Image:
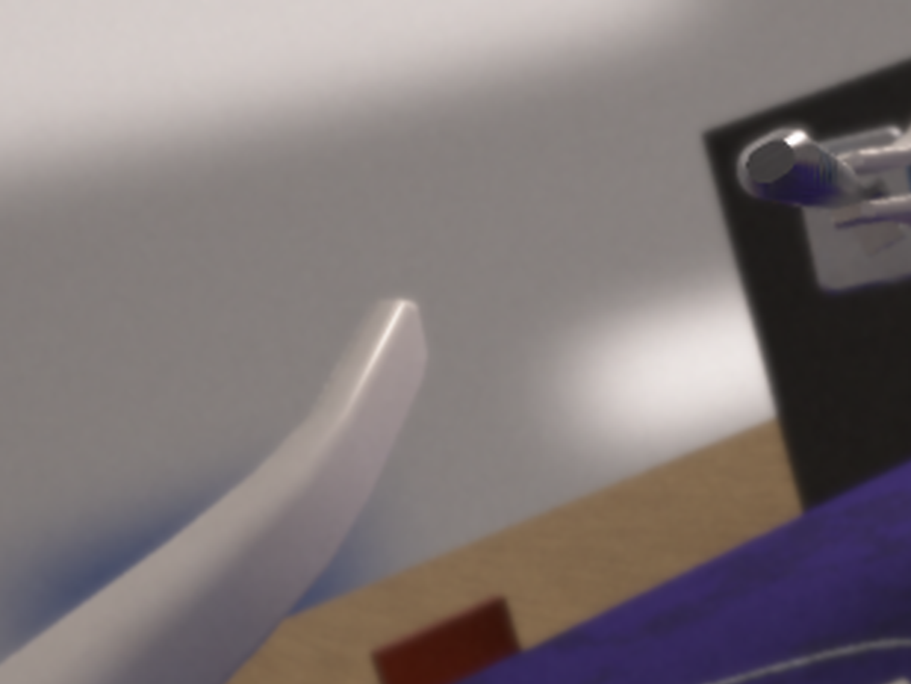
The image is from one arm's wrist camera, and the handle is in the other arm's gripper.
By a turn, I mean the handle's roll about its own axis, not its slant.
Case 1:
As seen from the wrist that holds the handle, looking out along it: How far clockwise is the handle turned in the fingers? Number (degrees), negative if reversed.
+16
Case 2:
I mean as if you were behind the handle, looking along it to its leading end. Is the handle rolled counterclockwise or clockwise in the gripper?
Clockwise
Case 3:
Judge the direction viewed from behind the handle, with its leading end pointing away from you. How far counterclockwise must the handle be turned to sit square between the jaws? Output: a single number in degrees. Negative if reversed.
+16
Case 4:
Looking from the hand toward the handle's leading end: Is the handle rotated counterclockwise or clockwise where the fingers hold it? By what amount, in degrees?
16° clockwise
